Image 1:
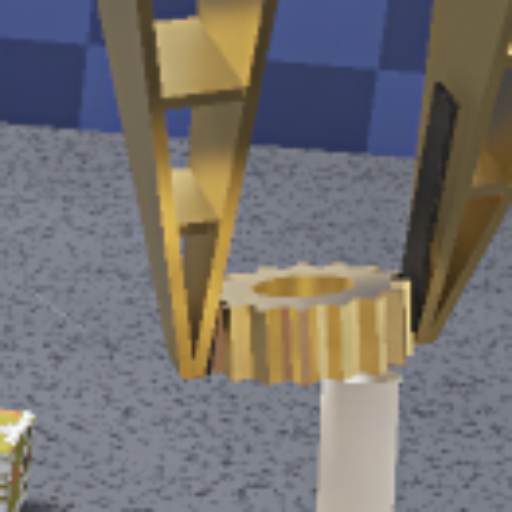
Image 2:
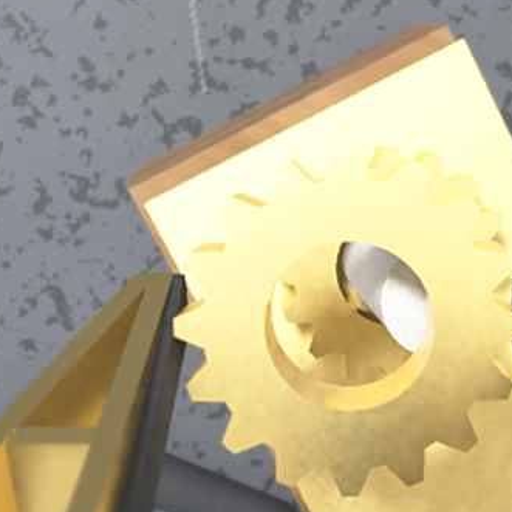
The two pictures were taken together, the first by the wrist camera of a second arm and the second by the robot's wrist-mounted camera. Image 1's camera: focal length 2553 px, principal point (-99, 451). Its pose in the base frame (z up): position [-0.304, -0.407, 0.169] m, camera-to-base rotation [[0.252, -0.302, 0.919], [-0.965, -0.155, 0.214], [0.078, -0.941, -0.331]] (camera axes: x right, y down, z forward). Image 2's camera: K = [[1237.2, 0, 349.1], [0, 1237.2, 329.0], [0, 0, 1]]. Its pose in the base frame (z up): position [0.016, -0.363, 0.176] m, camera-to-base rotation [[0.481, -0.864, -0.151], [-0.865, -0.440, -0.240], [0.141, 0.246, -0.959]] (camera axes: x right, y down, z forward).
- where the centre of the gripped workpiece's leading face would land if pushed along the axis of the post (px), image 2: (346, 306)
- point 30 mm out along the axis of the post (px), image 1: (371, 134)
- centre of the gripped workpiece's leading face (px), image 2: (349, 310)
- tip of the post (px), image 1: (361, 375)

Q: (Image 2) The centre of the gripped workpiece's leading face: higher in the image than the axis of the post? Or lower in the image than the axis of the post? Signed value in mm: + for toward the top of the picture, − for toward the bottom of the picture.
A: -0.4

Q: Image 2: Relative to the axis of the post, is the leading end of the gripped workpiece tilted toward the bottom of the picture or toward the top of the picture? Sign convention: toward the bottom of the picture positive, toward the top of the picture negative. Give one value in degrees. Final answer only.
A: 0
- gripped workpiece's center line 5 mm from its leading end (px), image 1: (304, 319)

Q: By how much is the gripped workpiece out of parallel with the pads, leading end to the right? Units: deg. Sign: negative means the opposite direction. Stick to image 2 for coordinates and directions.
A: 0
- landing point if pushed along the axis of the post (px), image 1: (304, 378)
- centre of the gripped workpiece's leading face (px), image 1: (305, 358)
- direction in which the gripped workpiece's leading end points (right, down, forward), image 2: [0.00, -0.15, 0.99]
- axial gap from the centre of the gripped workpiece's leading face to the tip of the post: 2.6 mm

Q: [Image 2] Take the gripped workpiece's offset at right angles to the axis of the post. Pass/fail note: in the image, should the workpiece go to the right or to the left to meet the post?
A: To the right
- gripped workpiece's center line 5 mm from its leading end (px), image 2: (349, 318)

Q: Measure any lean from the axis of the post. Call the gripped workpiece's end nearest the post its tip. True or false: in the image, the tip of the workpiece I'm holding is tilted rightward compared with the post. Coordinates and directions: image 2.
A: True
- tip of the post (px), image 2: (438, 301)
